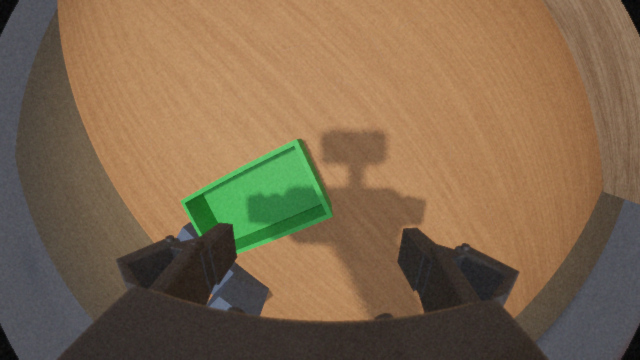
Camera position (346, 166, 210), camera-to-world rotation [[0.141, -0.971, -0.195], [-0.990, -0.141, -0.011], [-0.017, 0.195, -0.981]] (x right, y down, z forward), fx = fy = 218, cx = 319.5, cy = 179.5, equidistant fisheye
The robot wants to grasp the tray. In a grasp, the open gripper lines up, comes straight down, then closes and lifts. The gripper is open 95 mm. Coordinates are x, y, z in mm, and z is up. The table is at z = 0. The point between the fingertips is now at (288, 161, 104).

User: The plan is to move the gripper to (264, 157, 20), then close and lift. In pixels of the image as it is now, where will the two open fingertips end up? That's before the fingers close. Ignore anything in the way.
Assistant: (270, 224) and (369, 226)

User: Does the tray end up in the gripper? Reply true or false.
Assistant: false

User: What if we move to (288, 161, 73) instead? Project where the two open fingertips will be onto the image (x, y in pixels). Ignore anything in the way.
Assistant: (250, 222) and (386, 225)

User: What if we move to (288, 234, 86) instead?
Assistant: (160, 208) and (278, 218)

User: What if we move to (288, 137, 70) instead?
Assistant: (284, 225) and (414, 226)

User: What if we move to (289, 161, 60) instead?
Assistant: (256, 214) and (382, 217)
